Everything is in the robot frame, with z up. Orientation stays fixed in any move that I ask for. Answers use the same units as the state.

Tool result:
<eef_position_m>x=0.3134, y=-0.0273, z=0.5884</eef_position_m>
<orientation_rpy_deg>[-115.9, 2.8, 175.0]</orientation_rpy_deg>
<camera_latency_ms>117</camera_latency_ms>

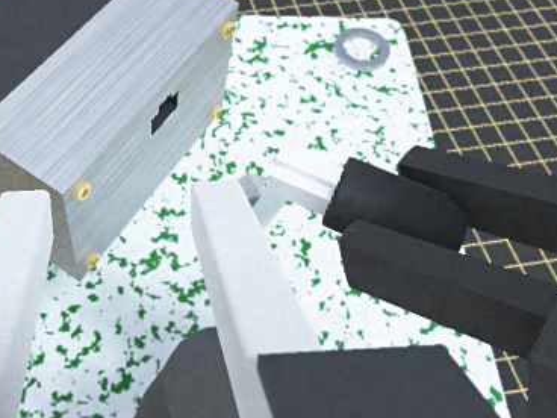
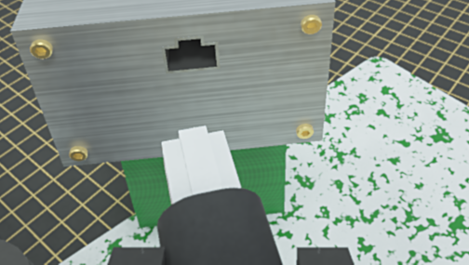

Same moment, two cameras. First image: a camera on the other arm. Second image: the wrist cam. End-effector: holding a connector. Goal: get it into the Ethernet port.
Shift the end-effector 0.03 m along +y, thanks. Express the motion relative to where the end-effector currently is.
x=0.0000, y=0.0300, z=0.0000

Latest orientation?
[-115.9, 2.8, 175.0]
